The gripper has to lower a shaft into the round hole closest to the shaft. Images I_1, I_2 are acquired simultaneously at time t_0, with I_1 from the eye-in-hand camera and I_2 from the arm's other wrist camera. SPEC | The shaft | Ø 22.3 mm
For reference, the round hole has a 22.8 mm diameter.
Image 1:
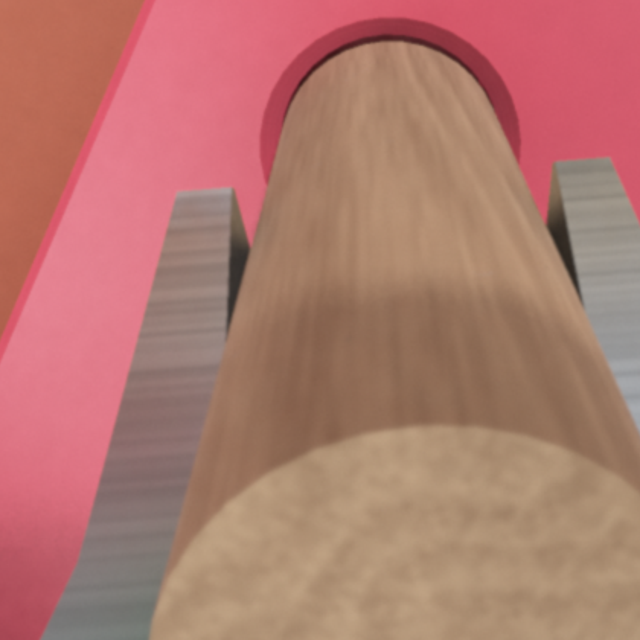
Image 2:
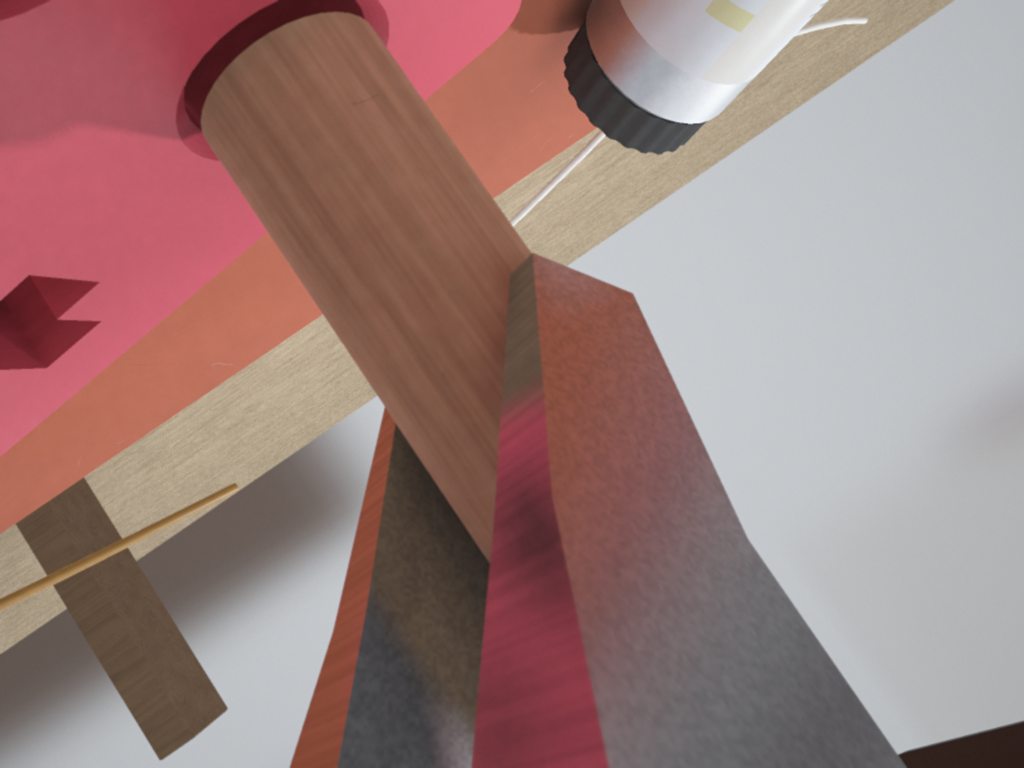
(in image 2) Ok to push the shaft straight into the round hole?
Yes. It's lined up and straight, so push it straight in.
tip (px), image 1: (390, 151)
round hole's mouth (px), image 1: (390, 149)
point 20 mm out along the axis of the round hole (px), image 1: (395, 205)
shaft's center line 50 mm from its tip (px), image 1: (407, 345)
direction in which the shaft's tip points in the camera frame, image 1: [-0.03, -0.34, 0.94]
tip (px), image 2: (293, 89)
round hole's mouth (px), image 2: (288, 81)
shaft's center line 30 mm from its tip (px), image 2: (443, 307)
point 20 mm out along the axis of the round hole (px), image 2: (387, 225)
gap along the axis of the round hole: 1.1 mm
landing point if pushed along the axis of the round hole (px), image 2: (288, 81)
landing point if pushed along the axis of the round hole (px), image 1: (390, 149)
